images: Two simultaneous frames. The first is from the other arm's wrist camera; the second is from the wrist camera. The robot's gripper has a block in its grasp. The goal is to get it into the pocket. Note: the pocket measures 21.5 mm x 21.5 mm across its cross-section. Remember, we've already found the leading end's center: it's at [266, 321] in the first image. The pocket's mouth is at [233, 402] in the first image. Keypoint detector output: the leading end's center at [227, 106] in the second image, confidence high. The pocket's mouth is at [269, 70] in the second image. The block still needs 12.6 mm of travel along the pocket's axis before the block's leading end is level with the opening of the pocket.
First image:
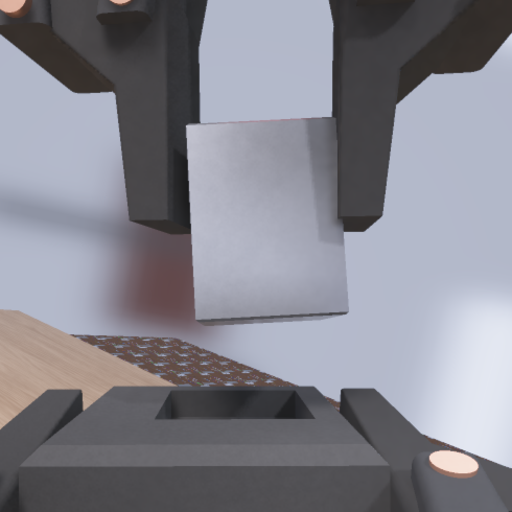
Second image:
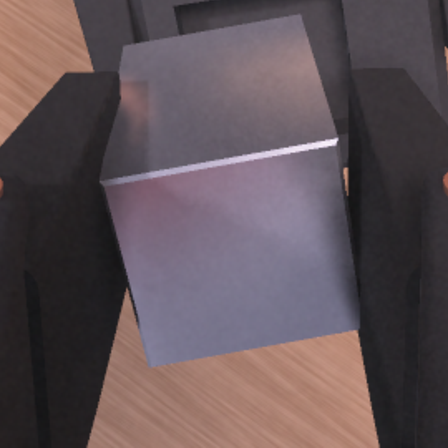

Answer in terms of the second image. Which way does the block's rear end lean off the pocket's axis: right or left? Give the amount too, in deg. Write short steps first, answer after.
Leading end at [227, 106]
20 mm back along its center line: [235, 212]
If it were straight, that would be at [221, 198]
The difference has a component of 13.9 px right
At about 10.65 px/mm, that's 13.9 / 10.65 = 1.3 mm
Its rear end leans asin(1.3 / 20) = 4° that way, so its leading end points left
So: 4° right
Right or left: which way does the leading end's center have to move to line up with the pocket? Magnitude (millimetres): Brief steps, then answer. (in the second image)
Leading end at [227, 106], pocket at [269, 70]
Gap along the axis ≈ 12.6 mm
Pushed straight in, it lands at [229, 65]
Its miss has a component of 39.2 px left
Scale that way ≈ 7.63 px/mm
Offset = 39.2 / 7.63 = 5.1 mm
So: 5.1 mm right
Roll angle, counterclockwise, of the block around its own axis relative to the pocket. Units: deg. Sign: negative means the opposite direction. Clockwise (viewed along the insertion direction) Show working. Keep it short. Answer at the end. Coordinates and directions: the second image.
Across its leading end, its midline runs from [142, 121] to [312, 91]
Matched to the pocket, that would run from [142, 121] to [312, 91]
So it's rolled about 0°
So: 0
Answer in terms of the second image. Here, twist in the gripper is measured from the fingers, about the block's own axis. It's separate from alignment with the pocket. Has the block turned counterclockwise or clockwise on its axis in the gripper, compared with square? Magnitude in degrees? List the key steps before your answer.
Across its leading end, its midline runs from [142, 121] to [312, 91]
Square in the fingers, that would run from [140, 110] to [313, 102]
So it's rolled about 9° counterclockwise
So: 9° counterclockwise
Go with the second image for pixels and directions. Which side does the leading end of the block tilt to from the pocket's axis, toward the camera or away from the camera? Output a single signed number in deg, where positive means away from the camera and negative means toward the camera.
-4
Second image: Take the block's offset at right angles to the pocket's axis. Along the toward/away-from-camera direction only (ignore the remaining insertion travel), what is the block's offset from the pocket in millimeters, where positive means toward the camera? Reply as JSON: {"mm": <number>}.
{"mm": 0.7}
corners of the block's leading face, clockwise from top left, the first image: [195, 322], [349, 314], [322, 320], [202, 326]
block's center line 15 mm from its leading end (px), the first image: [261, 222]
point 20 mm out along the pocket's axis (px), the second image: [273, 141]
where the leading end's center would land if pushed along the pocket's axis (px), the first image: [266, 404]
